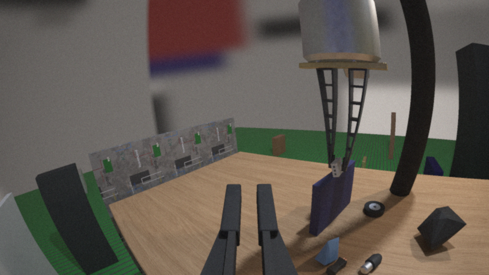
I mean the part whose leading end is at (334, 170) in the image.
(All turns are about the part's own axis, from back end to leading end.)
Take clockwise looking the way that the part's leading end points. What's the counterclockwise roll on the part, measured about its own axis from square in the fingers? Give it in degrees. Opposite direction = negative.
-19
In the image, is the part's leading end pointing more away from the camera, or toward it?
Toward
